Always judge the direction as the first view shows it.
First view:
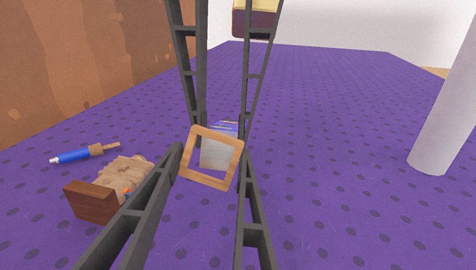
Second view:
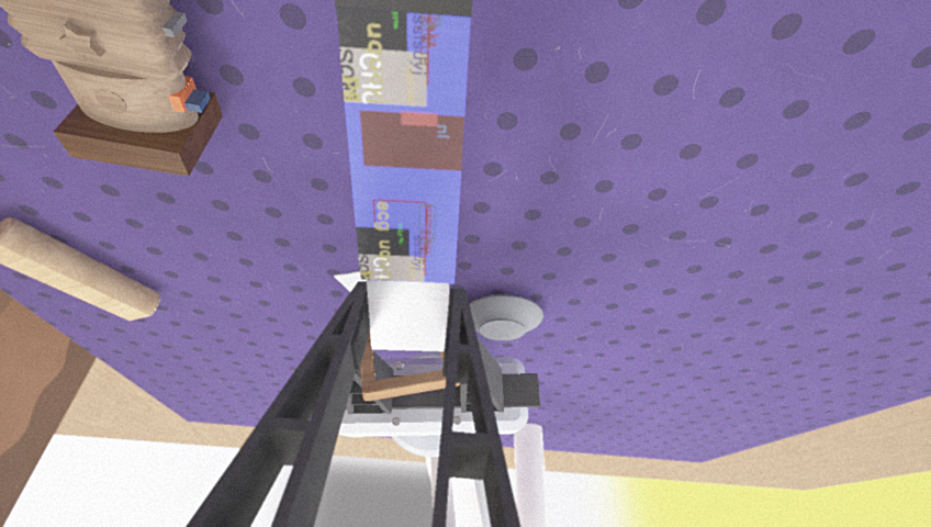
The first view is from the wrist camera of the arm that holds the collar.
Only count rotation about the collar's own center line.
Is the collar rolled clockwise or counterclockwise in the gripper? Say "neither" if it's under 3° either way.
clockwise
